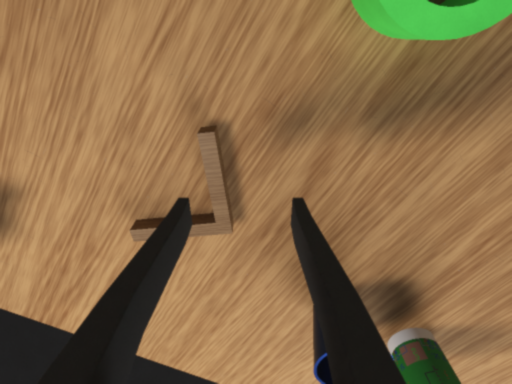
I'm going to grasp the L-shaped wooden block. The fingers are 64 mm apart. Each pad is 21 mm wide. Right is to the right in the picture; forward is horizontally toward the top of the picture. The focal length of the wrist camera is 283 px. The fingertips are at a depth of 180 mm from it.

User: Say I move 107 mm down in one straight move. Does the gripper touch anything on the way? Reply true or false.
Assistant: true
